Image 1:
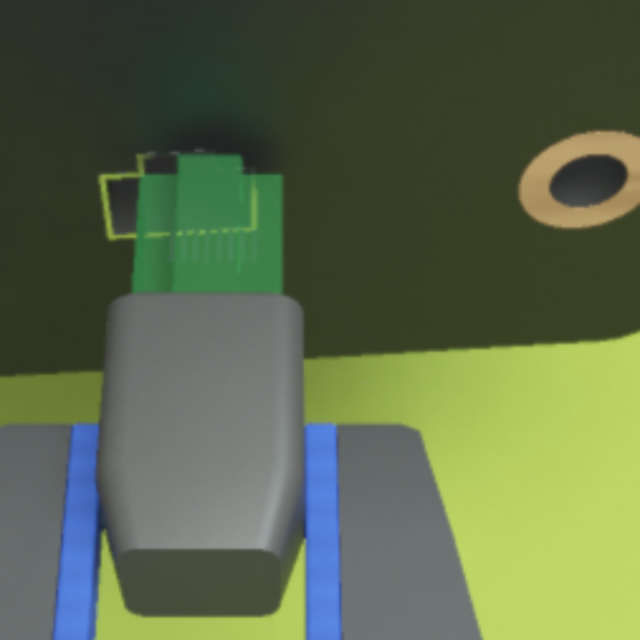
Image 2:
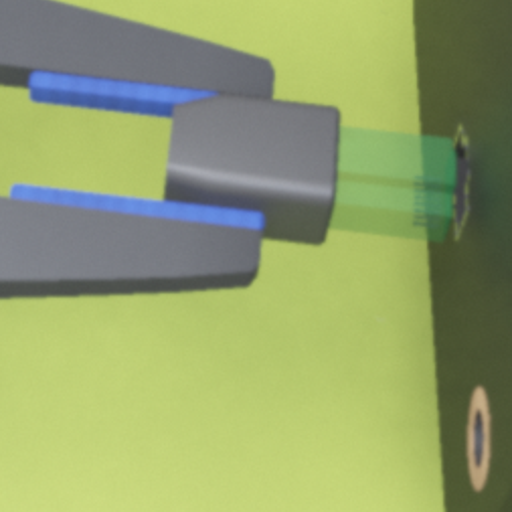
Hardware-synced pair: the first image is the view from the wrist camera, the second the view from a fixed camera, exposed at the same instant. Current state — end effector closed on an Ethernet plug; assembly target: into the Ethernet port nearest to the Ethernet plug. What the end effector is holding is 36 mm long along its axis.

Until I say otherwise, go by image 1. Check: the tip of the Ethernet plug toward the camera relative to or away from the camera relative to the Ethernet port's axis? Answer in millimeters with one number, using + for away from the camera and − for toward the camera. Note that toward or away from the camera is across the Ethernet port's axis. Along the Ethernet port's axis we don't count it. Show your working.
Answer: Image 1: tip at (212, 199), Ethernet port at (180, 203)
Image 2: tip at (449, 190), Ethernet port at (459, 182)
Let g be the gap along the axis, d the offset away from image 1's camera, and s the offset to the right in image 1
s ≈ 2.7 mm
In image 1 it looks -0.2 mm out along the axis: 0.74 g + 0.67 d - 0.01 s = -0.2
In image 2 it looks 1.2 mm out along the axis: 0.98 g + 0.16 d - 0.1 s = 1.2
Solving: g = 1.9 mm, d = -2.3 mm
=> -2.3
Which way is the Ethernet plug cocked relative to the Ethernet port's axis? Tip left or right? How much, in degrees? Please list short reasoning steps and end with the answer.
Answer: Tip at (212, 199)
30 mm back along its center line: (202, 507)
If it were straight, that would be at (232, 507)
The difference has a component of 29.6 px left
At about 13.69 px/mm, that's 29.6 / 13.69 = 2.2 mm
Its rear end leans asin(2.2 / 30) = 4° that way, so its tip points right
=> 4 degrees right
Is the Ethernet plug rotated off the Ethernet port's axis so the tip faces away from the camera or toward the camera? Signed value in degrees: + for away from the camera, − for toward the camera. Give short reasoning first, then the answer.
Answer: If it were straight, the Ethernet plug would be seen about 48° from end-on
It's seen about 48° from end-on
Its rear end leans 48 - 48 = 0°
=> 0
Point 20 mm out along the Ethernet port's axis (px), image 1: (189, 394)
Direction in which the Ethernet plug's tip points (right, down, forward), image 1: [0.00, -0.84, 0.54]
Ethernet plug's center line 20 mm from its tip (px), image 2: (293, 172)
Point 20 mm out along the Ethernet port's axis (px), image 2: (305, 174)
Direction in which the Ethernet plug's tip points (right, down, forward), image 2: [0.99, 0.11, -0.03]
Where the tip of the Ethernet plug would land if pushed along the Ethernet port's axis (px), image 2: (463, 191)
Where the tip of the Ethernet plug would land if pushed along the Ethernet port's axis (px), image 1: (211, 182)
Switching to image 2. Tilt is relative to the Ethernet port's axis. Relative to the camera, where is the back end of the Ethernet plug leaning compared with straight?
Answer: Away from the camera
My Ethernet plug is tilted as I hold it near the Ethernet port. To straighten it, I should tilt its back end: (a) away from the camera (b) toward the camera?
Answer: b
